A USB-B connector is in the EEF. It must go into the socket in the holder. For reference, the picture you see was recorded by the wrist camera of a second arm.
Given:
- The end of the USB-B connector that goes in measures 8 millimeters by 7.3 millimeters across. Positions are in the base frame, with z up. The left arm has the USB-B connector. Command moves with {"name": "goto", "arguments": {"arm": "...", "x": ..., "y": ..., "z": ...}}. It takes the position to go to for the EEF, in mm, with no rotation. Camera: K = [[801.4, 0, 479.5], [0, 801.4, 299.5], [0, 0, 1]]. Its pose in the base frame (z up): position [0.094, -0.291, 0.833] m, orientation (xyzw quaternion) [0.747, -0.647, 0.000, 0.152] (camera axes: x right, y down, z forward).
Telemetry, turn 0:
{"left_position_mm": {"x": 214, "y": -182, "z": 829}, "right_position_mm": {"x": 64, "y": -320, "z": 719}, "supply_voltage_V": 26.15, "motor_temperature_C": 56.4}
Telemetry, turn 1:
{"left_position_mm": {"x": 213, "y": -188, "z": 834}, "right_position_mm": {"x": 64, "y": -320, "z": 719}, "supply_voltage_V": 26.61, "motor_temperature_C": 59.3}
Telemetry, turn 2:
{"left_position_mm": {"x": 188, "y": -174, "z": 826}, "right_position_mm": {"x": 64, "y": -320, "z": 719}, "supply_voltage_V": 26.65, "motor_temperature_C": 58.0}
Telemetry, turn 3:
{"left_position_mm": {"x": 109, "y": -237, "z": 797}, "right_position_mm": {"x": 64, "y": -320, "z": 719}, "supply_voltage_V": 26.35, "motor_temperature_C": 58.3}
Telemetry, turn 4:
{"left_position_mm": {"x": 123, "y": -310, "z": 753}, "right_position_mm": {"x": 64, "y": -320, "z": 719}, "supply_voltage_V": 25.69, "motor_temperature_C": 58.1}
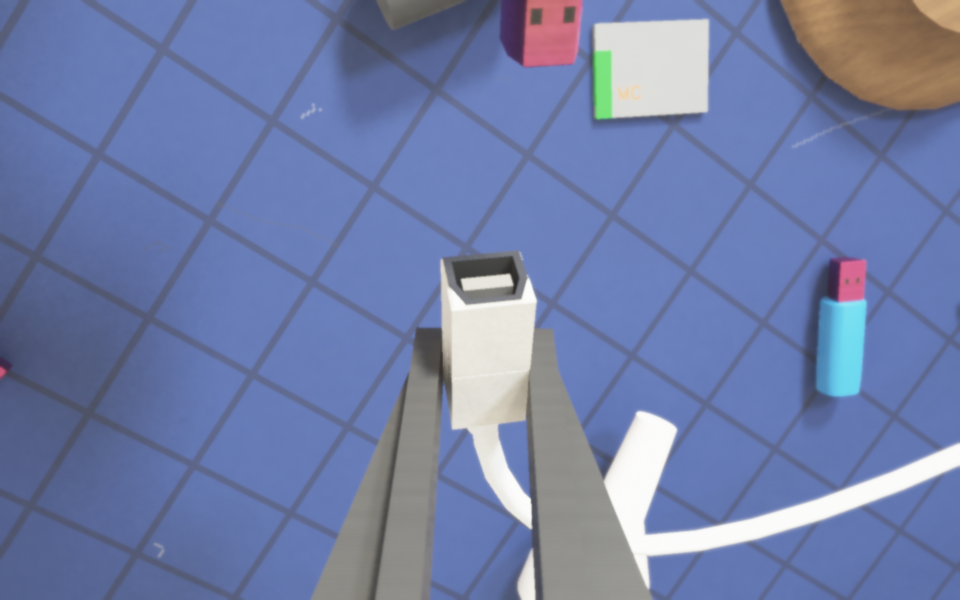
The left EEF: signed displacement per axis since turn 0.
{"x": -91, "y": -128, "z": -76}
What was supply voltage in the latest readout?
25.69 V
